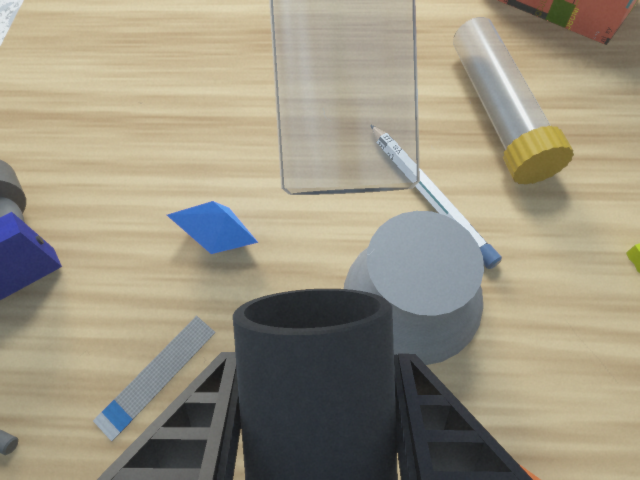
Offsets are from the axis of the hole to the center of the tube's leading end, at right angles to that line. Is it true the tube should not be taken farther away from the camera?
No

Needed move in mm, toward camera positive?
-10.2 mm

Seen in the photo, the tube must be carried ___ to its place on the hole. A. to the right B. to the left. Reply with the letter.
B
